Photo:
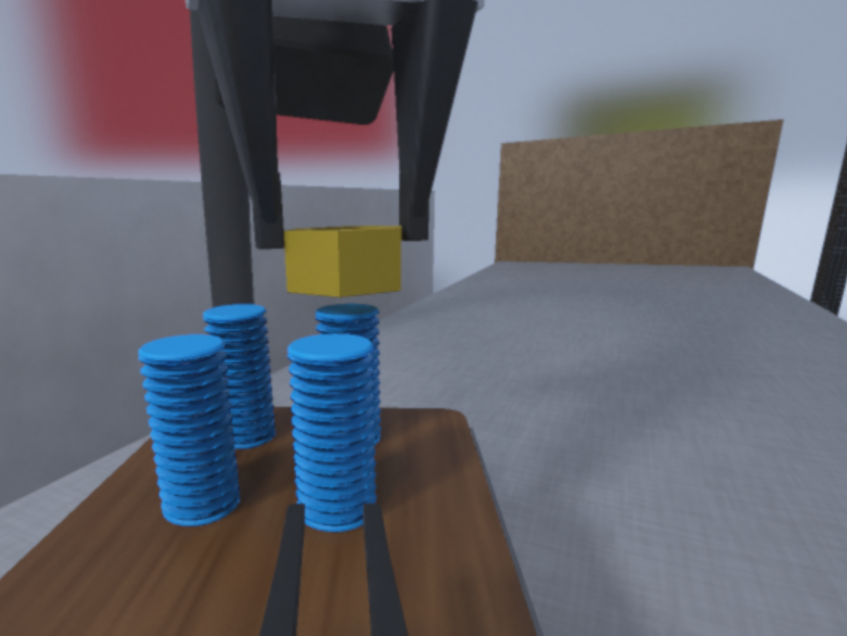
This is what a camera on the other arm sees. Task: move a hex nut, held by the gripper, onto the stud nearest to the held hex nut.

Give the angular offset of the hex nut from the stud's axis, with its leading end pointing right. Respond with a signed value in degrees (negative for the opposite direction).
0
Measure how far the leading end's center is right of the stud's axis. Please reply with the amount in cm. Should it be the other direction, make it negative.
0.0
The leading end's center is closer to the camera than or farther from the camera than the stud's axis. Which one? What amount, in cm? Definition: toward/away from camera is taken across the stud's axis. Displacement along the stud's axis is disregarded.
Unclear from this view: probably between 0.8 cm closer and 0.4 cm farther. A closer look or another angle would help.
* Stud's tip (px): (347, 308)
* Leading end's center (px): (346, 286)
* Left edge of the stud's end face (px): (317, 309)
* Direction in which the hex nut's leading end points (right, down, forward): [0.03, 0.96, 0.28]
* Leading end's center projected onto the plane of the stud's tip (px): (347, 308)
